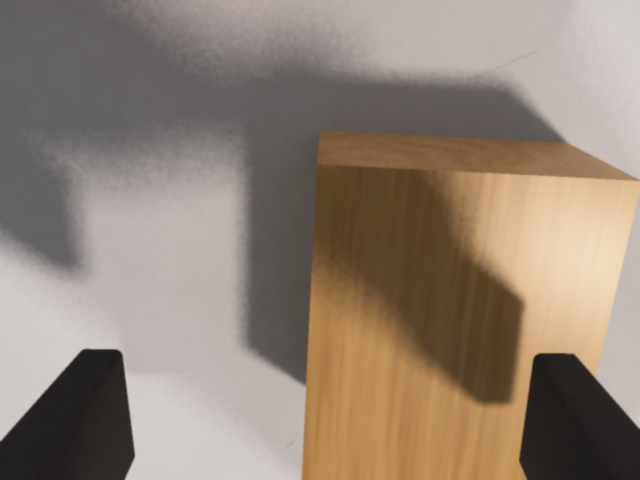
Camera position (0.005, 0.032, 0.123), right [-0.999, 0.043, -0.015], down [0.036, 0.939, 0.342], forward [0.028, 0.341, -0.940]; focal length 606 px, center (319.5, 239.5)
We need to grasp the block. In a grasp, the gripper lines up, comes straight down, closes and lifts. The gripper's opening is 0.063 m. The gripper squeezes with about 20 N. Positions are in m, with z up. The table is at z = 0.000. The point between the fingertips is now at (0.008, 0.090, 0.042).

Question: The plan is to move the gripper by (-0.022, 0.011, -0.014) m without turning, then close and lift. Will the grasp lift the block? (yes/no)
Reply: yes
